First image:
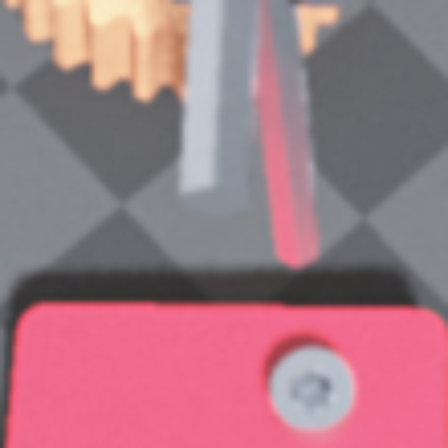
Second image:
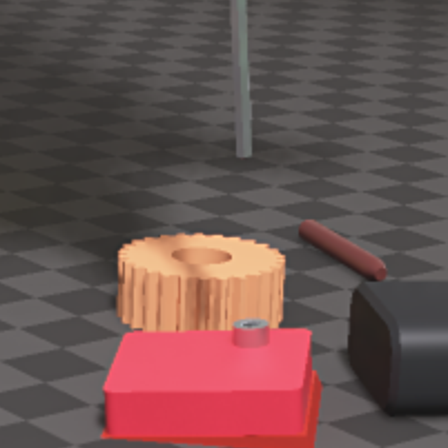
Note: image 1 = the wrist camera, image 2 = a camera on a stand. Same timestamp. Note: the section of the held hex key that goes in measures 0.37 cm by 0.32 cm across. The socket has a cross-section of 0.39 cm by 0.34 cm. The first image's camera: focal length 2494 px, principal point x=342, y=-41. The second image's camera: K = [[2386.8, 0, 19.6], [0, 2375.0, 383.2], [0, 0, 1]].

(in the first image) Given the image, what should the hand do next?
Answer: It's lined up and straight, so slide it straight in.
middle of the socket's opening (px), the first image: x=312, y=389
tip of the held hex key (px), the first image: x=298, y=246
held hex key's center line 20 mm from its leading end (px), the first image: x=288, y=148
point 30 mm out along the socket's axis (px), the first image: x=301, y=277
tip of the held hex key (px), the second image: x=244, y=156
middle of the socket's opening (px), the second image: x=250, y=323
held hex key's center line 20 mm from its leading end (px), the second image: x=240, y=63
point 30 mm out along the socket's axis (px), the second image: x=245, y=189
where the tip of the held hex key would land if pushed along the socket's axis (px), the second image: x=250, y=323
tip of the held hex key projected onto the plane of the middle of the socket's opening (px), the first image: x=313, y=389
